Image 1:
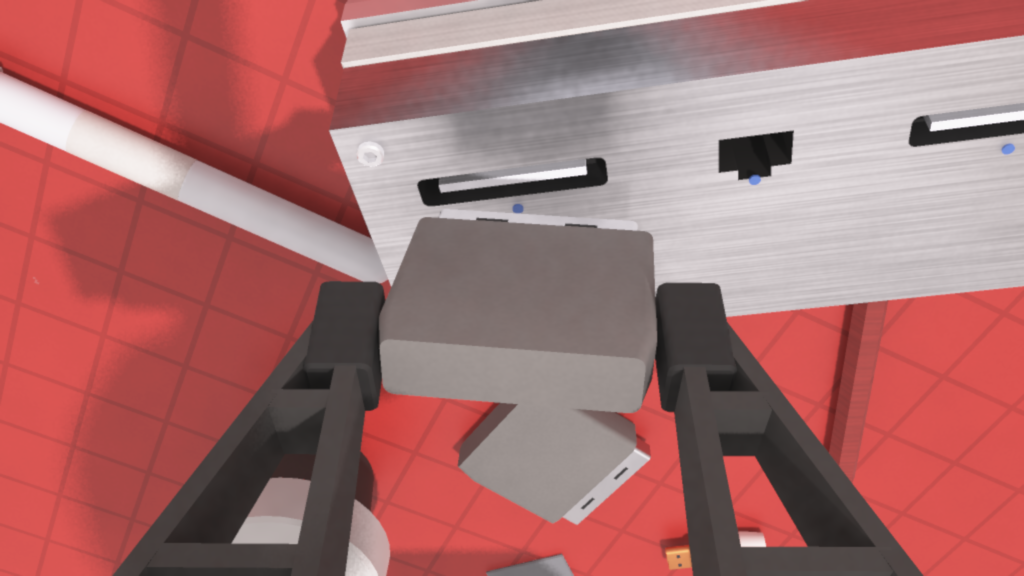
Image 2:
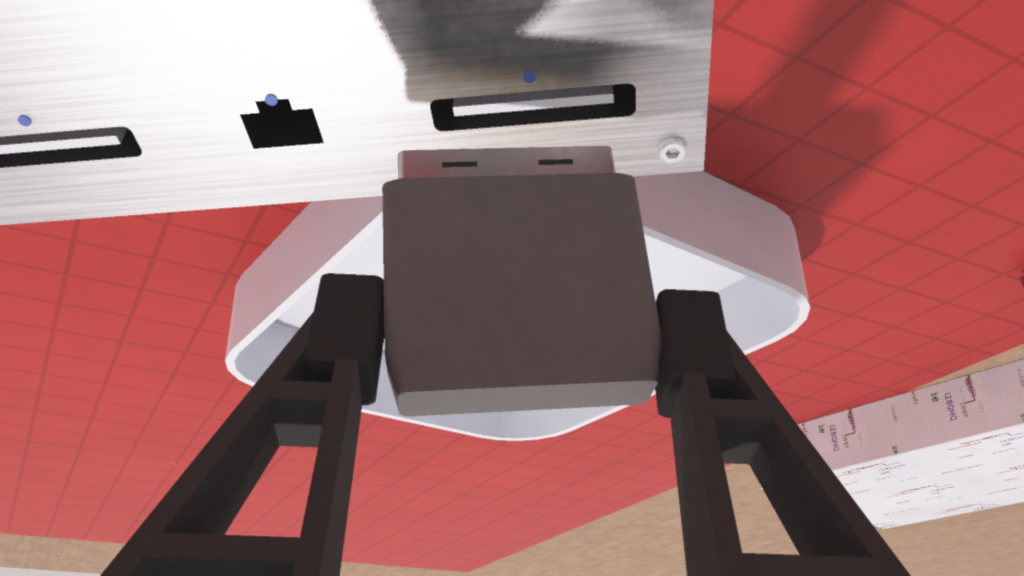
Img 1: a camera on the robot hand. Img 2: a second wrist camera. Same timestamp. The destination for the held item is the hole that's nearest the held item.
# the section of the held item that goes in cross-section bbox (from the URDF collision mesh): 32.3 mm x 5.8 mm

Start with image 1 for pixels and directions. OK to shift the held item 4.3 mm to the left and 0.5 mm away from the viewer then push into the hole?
No. Tilt the held item's back end 5.8° to the right and 14.6° away from the viewer, pivoting on its leading end. Twist it 9.6° anticlockwise, as seen from its back end. Then make that move, and guide it straight in.
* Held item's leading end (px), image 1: (537, 229)
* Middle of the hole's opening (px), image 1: (512, 182)
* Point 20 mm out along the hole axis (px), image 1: (511, 265)
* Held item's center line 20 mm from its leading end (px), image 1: (525, 296)
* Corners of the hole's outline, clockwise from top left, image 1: (415, 180), (605, 156), (608, 184), (424, 207)
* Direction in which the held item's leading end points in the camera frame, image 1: [0.11, -0.54, 0.84]
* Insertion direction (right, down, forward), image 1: [0.01, -0.74, 0.68]
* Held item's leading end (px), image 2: (505, 158)
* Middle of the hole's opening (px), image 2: (532, 108)
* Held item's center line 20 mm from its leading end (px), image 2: (515, 273)
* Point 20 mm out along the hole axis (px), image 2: (533, 190)
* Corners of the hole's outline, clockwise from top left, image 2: (428, 100), (635, 82), (636, 115), (435, 132)
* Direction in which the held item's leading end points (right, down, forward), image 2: [-0.08, -0.88, 0.46]
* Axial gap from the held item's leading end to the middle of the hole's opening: 12.3 mm
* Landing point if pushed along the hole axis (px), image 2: (506, 109)
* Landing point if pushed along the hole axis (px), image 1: (536, 180)
